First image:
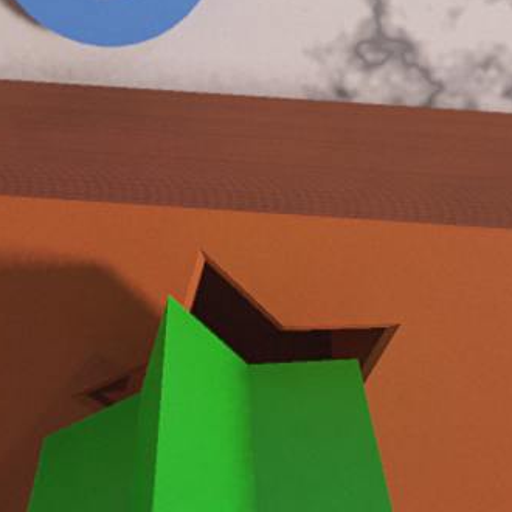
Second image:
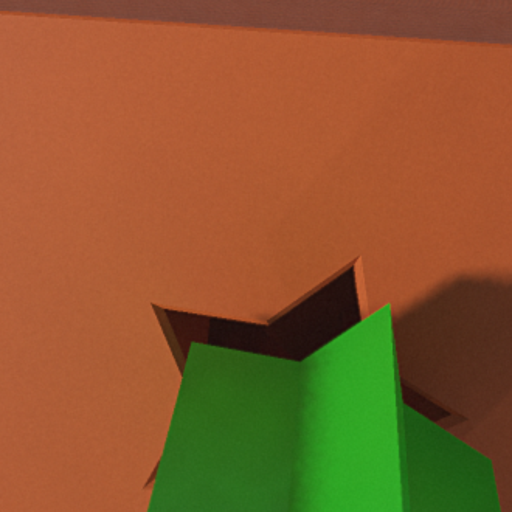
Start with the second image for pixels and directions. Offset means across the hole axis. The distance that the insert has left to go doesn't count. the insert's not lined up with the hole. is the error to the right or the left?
to the right

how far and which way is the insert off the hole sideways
3.8 mm right

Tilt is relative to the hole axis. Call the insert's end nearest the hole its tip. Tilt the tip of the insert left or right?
Left

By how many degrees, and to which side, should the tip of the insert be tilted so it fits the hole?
3° to the left

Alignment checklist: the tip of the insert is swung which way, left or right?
right
